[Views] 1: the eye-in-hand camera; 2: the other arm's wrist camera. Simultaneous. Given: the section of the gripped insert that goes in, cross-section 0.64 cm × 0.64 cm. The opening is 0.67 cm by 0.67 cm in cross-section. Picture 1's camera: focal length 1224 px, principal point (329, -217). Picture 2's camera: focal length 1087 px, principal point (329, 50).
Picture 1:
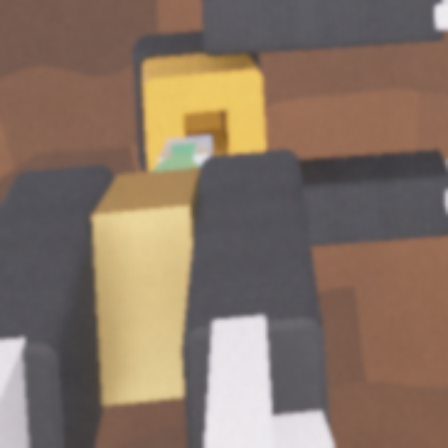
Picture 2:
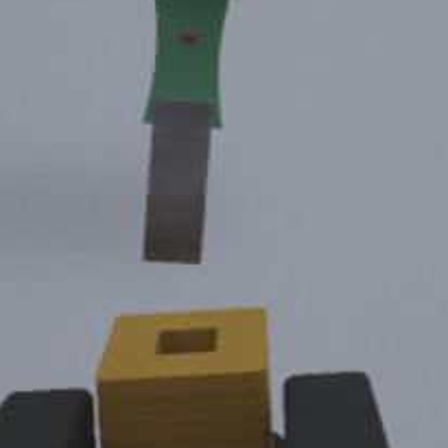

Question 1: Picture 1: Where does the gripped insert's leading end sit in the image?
(191, 159)
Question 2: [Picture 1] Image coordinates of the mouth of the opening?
(206, 133)
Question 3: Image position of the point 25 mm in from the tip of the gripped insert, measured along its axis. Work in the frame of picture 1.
(181, 191)
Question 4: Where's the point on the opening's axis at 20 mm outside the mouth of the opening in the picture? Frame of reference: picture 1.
(216, 170)
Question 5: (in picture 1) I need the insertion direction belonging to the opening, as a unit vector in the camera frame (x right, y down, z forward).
[-0.17, 0.03, 0.99]
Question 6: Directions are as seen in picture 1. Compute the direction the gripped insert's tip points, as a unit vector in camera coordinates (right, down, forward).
[-0.06, 0.14, 0.99]
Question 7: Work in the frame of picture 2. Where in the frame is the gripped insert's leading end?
(173, 256)
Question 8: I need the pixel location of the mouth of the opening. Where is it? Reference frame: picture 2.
(186, 341)
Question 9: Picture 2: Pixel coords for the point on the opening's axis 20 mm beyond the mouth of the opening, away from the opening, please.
(176, 166)
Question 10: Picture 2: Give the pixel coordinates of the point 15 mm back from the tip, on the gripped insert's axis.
(183, 125)
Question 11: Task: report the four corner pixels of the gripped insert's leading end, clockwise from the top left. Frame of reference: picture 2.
(147, 248), (203, 252), (200, 265), (142, 261)
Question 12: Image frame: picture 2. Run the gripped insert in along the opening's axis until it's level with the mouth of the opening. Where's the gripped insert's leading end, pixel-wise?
(177, 331)
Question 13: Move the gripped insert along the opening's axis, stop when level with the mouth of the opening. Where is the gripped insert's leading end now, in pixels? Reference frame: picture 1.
(187, 143)
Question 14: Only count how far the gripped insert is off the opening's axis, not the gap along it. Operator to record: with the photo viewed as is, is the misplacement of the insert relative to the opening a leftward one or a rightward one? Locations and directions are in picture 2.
Leftward
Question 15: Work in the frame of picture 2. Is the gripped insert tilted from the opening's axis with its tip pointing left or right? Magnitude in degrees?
Left, 7°
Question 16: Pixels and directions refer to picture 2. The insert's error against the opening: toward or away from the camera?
Away
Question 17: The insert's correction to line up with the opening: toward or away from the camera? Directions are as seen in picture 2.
Toward
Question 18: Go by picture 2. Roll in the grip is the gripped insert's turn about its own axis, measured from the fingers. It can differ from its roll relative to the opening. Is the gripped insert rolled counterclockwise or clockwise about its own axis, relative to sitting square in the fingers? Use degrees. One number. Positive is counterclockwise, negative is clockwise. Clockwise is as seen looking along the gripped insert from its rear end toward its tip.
1
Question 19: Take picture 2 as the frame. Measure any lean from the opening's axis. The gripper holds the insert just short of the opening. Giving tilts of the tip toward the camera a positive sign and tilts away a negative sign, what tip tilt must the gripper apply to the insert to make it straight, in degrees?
-5°
